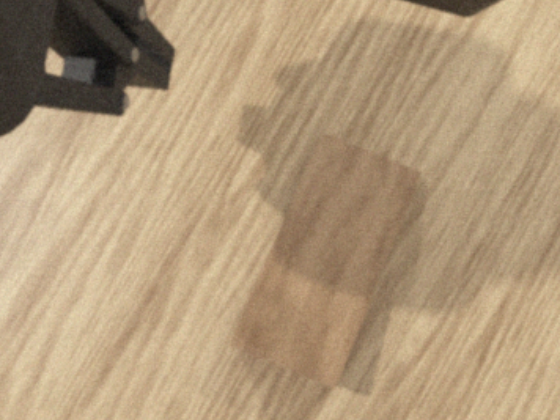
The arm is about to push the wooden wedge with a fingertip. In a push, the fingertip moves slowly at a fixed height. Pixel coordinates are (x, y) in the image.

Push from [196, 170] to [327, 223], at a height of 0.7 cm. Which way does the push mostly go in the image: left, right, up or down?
right

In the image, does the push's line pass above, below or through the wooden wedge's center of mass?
Above it

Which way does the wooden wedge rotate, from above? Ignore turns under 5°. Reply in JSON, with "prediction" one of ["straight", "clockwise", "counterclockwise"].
{"prediction": "clockwise"}
